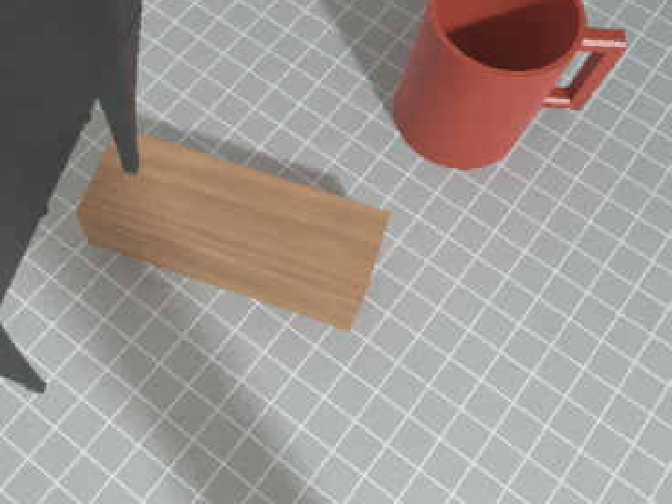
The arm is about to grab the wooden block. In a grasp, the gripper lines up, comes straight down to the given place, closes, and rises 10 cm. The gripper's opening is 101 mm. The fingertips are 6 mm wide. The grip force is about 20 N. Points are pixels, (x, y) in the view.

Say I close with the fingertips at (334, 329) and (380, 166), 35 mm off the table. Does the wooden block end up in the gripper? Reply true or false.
true
